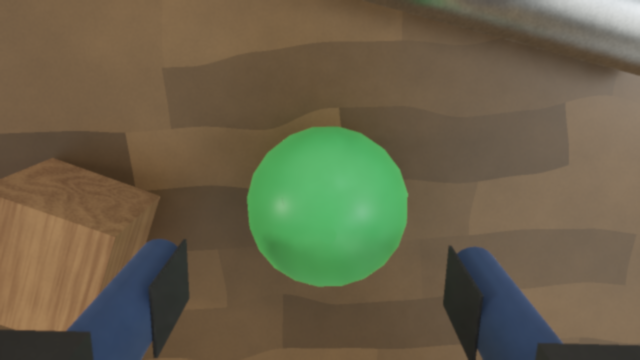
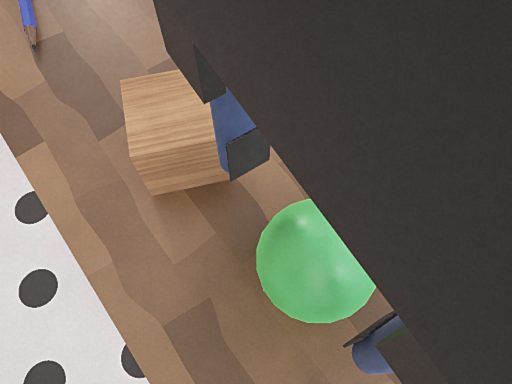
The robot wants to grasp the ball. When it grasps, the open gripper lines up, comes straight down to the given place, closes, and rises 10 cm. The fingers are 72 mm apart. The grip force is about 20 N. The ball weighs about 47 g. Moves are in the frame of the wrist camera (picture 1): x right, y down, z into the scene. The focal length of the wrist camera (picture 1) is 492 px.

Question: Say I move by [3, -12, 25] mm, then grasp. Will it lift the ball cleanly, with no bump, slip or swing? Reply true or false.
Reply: true

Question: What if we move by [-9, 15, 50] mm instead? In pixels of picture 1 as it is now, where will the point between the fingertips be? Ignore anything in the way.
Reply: [293, 285]

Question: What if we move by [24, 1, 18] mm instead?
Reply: [392, 265]

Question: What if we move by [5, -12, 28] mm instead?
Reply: [332, 221]

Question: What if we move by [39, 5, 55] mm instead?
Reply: [416, 258]

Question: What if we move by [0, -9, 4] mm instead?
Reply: [316, 237]

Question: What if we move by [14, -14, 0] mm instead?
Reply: [366, 220]
